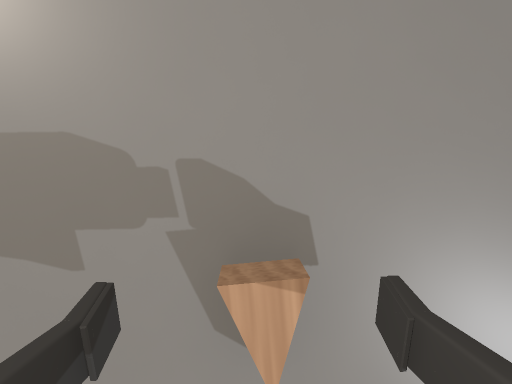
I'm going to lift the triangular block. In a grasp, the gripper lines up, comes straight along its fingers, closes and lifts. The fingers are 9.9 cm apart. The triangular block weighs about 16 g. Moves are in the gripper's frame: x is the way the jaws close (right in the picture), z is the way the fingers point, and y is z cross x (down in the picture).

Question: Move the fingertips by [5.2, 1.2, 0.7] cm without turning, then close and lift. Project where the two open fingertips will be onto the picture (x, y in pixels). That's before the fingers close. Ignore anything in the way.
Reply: [254, 318] and [491, 312]

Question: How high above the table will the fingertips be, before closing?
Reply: 2.3 cm

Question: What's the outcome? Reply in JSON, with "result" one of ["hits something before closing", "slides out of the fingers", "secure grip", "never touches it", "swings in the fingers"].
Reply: {"result": "hits something before closing"}

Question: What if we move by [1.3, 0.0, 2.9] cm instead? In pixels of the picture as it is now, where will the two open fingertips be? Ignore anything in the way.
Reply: [168, 266] and [384, 261]

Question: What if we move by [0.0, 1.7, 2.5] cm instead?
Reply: [140, 304] and [355, 299]

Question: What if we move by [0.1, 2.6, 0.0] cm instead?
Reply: [128, 360] and [372, 354]

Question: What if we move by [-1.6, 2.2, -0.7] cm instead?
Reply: [75, 368] and [336, 361]

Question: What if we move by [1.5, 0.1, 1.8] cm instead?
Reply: [167, 280] and [396, 275]

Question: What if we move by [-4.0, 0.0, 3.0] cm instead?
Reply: [50, 267] and [268, 262]
